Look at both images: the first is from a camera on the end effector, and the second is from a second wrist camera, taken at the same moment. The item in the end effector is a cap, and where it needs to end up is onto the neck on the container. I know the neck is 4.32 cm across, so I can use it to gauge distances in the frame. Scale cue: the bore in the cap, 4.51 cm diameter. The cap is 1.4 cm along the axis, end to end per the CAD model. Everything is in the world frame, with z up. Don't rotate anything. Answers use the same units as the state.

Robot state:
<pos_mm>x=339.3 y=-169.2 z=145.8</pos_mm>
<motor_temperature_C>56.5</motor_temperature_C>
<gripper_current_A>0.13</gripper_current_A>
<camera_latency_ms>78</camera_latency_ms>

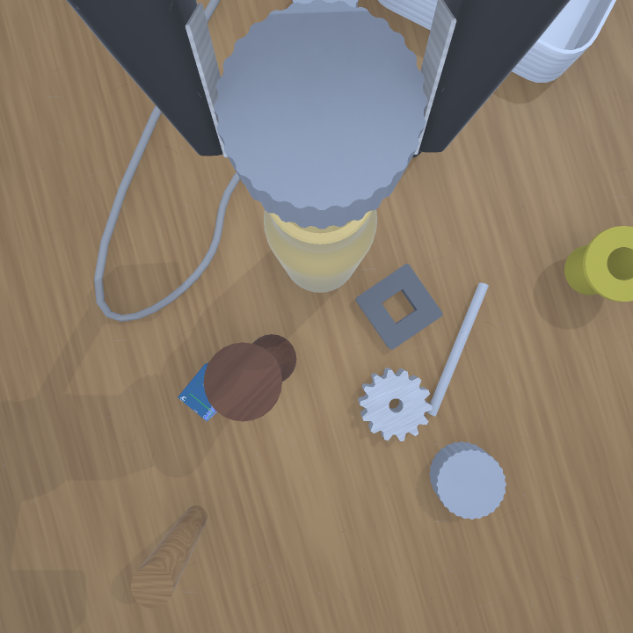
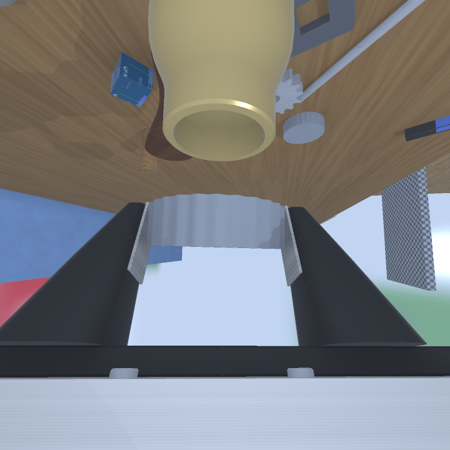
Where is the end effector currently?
x=339.3 y=-169.2 z=145.8
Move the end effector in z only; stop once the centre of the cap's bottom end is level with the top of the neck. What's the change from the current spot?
x=0.0 y=0.0 z=-28.2
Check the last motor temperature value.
56.5 C
